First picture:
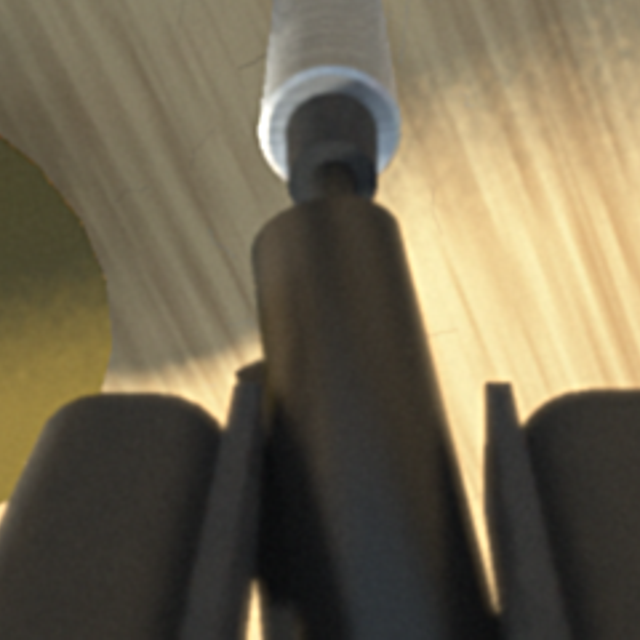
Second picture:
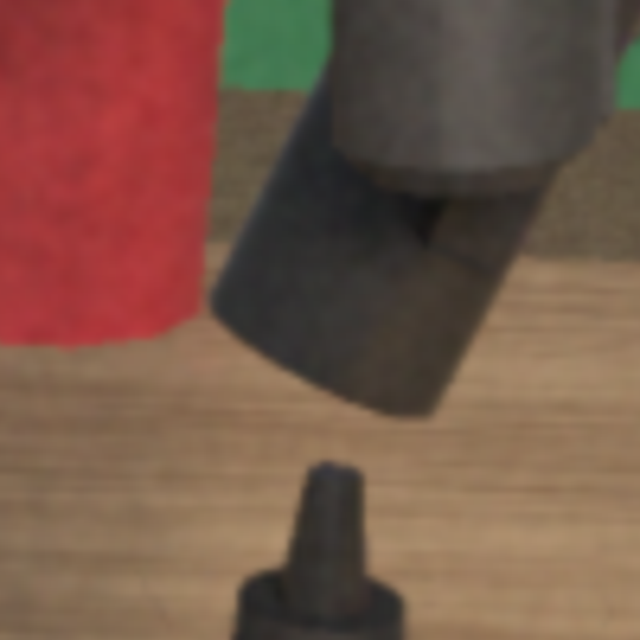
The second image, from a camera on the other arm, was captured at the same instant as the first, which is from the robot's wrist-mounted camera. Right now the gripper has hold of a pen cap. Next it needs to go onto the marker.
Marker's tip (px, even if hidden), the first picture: [334, 220]
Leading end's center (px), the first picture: [326, 244]
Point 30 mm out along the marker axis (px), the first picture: [341, 468]
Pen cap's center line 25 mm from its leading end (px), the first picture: [382, 548]
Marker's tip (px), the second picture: [335, 472]
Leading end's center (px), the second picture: [319, 359]
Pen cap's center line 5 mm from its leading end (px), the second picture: [365, 268]
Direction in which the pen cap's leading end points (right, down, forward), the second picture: [-0.44, 0.87, 0.22]
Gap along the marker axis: 5.9 mm
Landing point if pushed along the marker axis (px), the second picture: [308, 472]
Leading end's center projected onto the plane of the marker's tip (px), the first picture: [325, 207]
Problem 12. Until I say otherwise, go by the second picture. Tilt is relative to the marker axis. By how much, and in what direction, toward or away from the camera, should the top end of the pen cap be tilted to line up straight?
4.4° toward the camera
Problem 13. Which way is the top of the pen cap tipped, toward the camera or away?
away
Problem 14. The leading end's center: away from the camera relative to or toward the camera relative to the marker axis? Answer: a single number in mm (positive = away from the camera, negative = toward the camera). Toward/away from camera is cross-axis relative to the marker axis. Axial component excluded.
-0.5
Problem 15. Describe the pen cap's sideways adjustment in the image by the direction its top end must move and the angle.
Left, 21.1°
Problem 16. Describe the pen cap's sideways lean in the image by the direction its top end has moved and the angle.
Right, 21.1°
